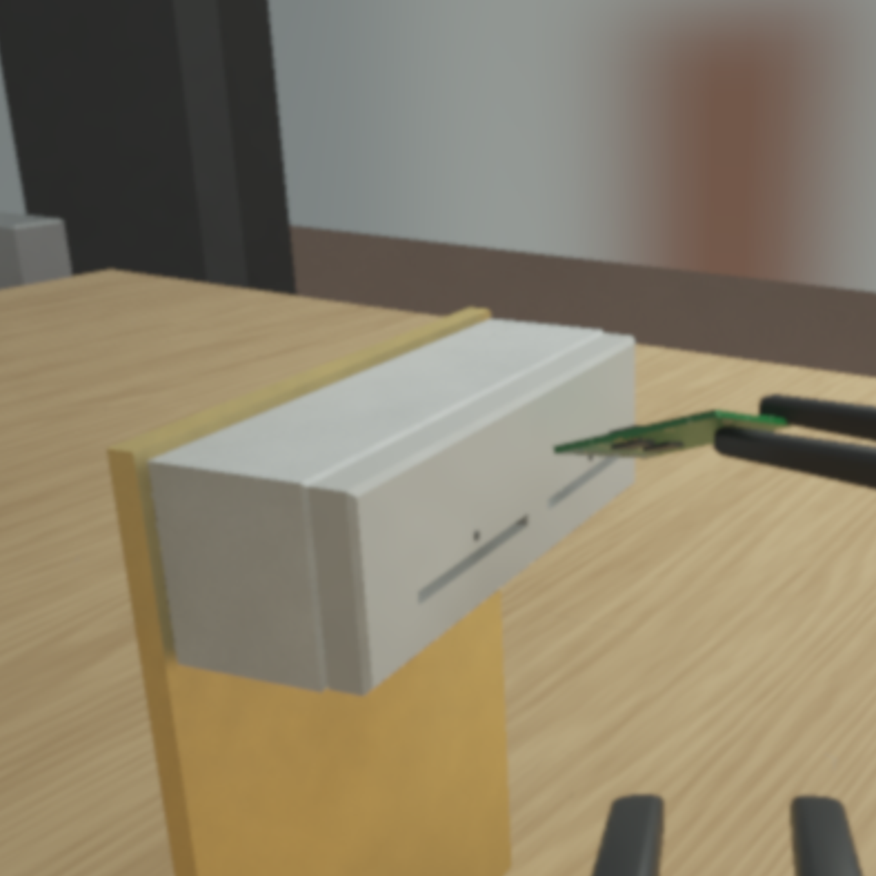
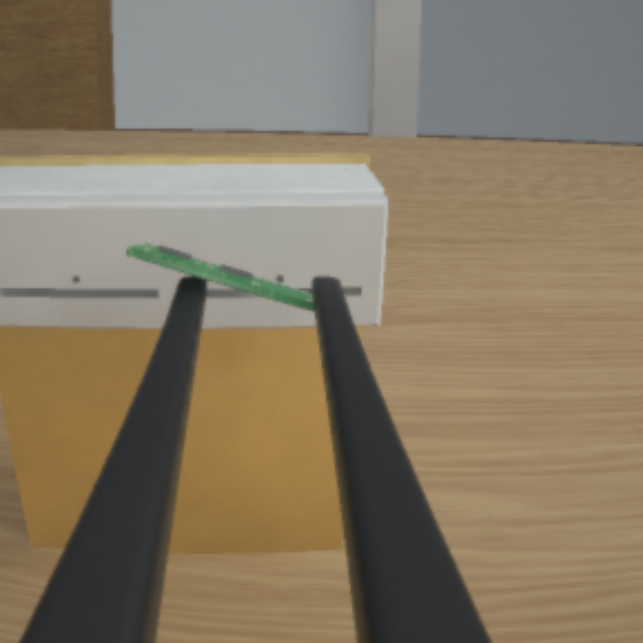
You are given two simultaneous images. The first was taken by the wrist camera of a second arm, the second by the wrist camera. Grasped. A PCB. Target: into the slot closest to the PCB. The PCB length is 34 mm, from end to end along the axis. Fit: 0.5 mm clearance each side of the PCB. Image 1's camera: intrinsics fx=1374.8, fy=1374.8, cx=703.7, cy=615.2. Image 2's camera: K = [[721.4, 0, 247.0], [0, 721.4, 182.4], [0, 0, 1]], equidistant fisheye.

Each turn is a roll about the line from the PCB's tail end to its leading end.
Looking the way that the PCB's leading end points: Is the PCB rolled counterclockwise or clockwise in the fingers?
Clockwise

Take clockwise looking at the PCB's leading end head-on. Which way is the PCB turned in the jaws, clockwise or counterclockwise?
Counterclockwise

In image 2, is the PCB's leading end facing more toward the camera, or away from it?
Away

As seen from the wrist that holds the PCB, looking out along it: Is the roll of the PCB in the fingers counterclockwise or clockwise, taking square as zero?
Clockwise

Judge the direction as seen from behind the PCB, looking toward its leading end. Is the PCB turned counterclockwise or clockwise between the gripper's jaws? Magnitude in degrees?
Clockwise, 17 degrees
